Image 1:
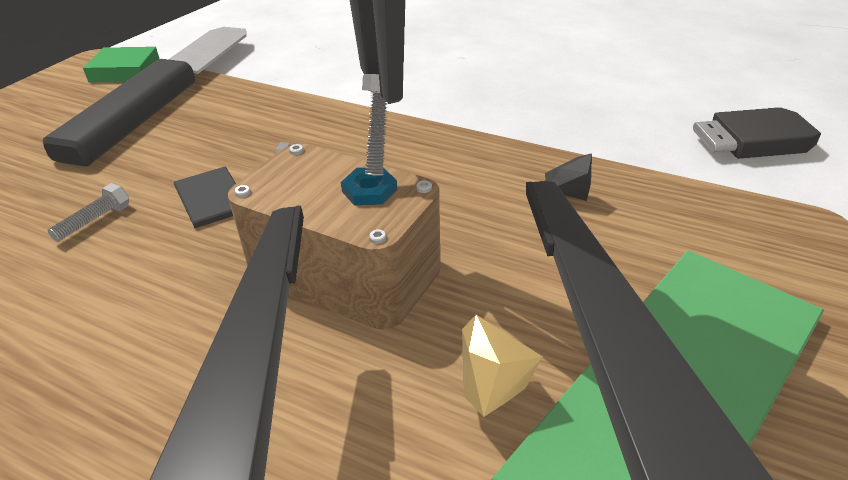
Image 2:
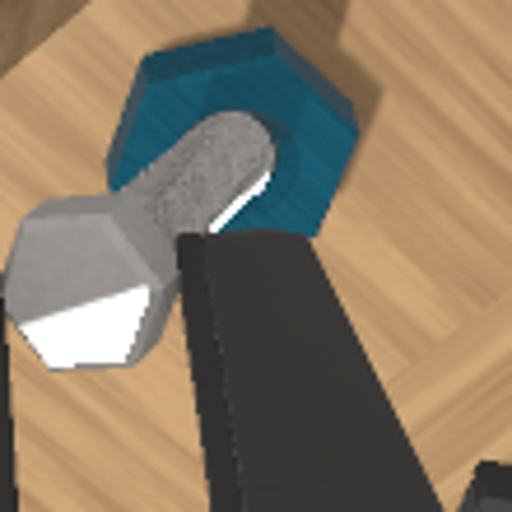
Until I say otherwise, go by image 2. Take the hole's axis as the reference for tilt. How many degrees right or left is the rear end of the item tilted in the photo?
21° left.
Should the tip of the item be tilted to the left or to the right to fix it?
The tip should be tilted to the left.
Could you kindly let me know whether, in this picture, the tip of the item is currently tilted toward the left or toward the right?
The tip is tilted toward the right.
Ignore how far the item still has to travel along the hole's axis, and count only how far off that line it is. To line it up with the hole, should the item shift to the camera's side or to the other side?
the other side
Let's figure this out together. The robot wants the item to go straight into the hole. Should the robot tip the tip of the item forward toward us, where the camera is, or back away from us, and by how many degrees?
Forward toward us, 20 degrees.
